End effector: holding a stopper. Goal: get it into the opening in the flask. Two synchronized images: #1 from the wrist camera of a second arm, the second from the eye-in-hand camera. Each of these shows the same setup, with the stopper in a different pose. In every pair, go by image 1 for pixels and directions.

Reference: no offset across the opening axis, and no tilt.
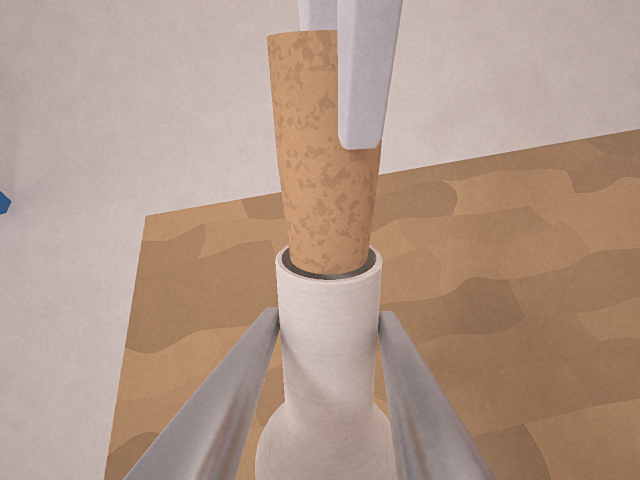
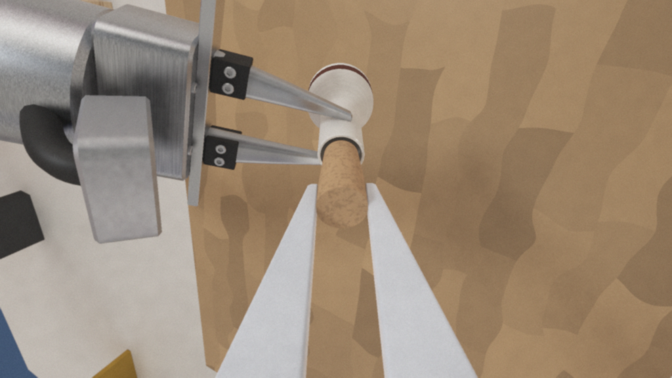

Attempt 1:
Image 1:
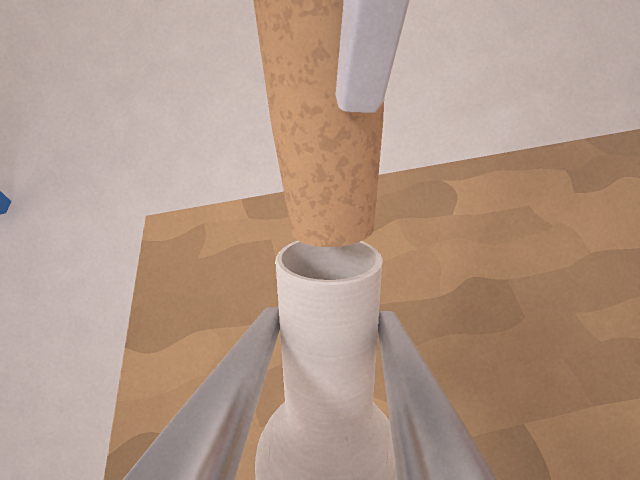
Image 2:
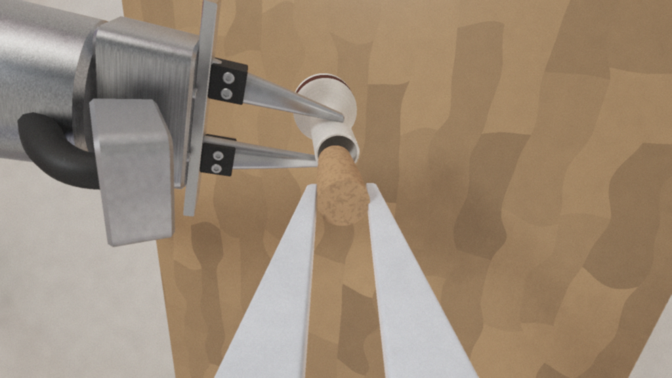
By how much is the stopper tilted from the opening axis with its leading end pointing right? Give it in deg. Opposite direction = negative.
+3
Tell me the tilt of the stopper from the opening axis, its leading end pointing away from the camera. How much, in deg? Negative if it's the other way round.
+3
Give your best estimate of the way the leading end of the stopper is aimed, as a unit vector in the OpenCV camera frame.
[0.06, 0.89, 0.45]
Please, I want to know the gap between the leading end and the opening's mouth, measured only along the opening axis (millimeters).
8

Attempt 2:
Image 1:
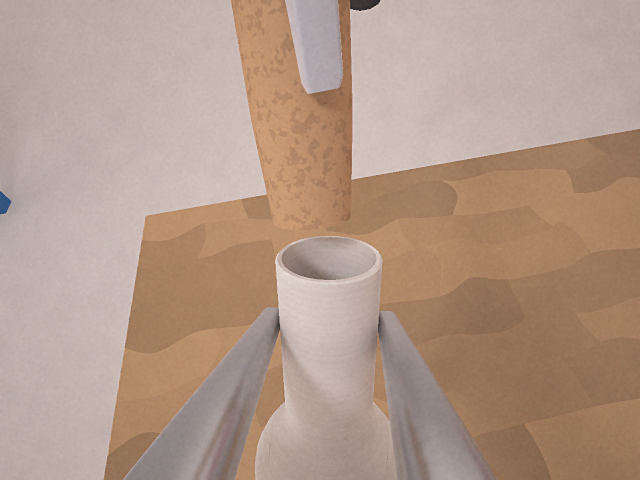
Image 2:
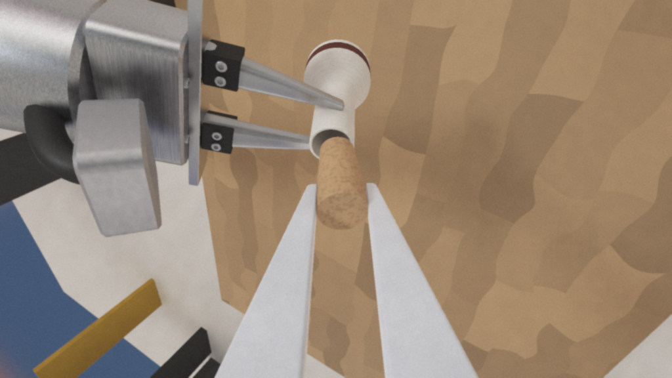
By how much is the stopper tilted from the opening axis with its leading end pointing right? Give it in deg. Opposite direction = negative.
+4
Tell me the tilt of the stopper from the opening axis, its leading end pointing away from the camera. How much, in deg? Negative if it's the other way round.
-5
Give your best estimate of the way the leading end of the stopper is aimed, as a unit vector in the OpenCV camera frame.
[0.09, 0.94, 0.33]
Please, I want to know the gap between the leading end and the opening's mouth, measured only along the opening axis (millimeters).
8

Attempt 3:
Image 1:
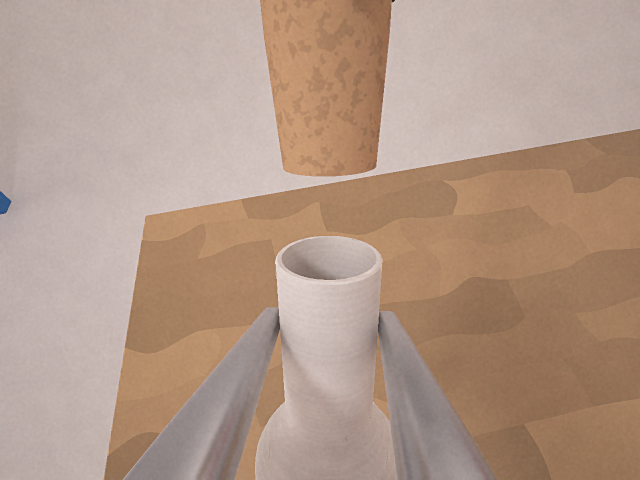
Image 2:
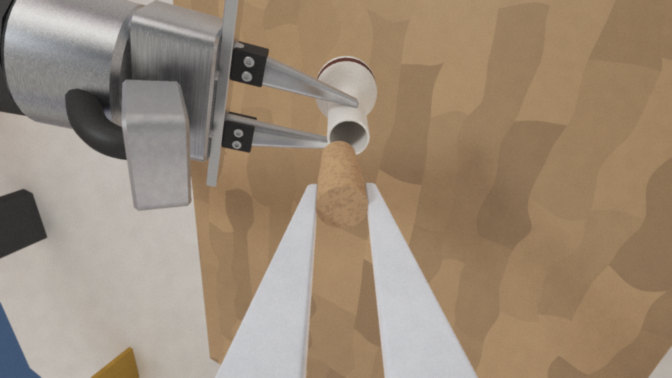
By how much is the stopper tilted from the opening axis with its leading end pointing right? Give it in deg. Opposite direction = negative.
+1
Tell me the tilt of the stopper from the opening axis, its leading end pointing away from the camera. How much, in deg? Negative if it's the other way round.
-1
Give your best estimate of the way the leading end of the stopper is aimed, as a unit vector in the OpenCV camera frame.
[0.03, 0.92, 0.38]
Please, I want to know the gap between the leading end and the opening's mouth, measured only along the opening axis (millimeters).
22

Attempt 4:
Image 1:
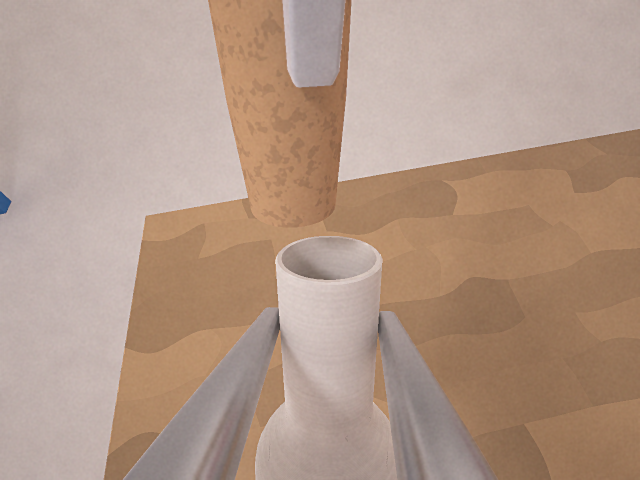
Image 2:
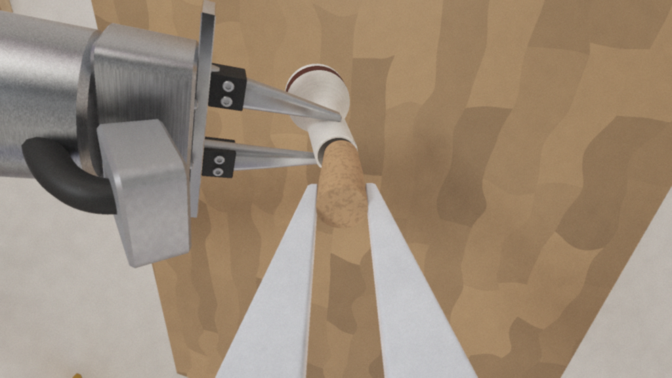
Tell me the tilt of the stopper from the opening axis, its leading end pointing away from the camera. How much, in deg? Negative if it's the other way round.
+11
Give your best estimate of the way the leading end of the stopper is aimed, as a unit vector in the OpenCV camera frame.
[0.01, 0.82, 0.57]
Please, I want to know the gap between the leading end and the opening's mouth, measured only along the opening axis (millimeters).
13

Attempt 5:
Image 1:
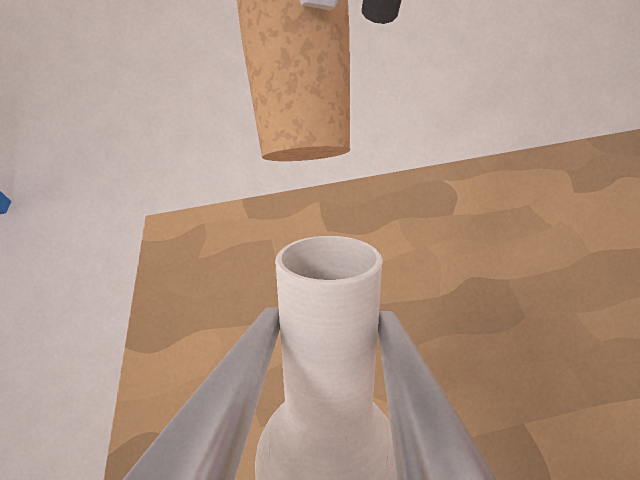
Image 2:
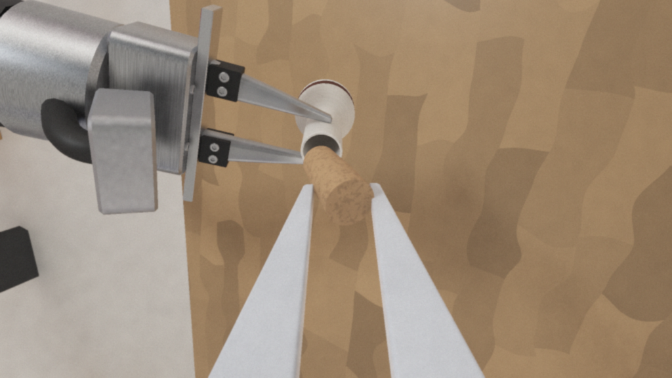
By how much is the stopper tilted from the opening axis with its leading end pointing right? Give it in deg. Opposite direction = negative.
+4
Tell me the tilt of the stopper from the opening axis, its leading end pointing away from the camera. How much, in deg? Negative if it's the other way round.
-19
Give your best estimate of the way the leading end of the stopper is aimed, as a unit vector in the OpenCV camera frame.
[0.09, 0.99, 0.09]
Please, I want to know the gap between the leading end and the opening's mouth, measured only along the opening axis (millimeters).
23
